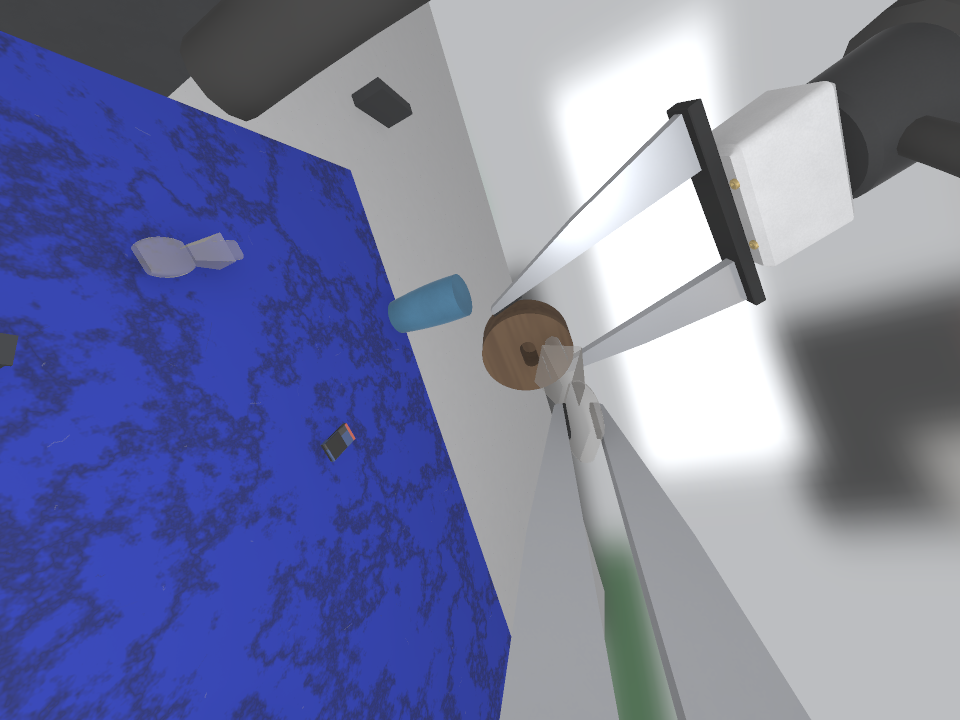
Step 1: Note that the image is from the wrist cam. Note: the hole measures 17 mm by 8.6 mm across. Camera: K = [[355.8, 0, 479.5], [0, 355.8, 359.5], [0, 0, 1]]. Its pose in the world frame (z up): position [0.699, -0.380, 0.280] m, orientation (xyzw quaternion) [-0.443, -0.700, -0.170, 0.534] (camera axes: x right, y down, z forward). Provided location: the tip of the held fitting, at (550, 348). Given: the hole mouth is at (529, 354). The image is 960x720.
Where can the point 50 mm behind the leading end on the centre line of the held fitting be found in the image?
(576, 409)
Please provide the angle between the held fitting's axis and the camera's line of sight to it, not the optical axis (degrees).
36°
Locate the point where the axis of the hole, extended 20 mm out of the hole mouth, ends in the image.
(532, 375)
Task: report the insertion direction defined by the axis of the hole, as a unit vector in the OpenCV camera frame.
[0.05, -0.55, 0.83]
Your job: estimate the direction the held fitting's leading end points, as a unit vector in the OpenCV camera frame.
[-0.06, -0.56, 0.82]
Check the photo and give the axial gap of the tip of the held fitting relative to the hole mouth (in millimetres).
1.7 mm
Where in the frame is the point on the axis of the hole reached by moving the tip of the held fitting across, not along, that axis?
(529, 356)
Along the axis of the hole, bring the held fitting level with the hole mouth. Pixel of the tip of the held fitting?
(550, 346)
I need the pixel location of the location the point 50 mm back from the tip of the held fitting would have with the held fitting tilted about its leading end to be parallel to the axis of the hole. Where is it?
(564, 408)
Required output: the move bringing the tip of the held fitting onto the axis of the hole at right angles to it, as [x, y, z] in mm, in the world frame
[1.7, -0.2, -12.1]
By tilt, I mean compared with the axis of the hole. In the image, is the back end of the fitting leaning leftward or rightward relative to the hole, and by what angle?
Rightward, 6°
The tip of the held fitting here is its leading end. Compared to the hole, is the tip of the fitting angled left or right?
Left.
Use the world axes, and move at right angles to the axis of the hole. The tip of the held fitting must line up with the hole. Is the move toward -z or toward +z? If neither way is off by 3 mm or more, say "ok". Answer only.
-z
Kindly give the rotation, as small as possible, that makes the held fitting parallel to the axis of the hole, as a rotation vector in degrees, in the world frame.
[2, 5, -3]
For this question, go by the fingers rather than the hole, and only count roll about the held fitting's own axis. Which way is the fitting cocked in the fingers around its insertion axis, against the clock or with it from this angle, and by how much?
With the clock, 10°
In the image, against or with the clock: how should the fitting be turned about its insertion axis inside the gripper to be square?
against the clock
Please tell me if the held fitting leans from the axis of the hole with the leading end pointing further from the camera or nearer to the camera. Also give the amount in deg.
nearer, 2°
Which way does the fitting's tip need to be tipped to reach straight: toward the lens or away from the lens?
Away from the lens, by 2°.
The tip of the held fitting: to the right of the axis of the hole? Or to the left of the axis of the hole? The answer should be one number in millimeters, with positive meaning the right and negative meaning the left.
12.0
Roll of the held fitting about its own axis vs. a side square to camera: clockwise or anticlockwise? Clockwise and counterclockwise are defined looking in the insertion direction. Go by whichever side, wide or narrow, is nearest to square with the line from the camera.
clockwise
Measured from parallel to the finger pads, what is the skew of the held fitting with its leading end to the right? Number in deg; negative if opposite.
-8
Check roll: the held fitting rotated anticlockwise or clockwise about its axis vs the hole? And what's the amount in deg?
clockwise, 26°
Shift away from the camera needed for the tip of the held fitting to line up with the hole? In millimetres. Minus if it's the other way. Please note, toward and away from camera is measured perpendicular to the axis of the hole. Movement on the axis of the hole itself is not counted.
2.5
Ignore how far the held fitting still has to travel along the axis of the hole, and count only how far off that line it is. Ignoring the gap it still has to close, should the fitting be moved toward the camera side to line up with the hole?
No
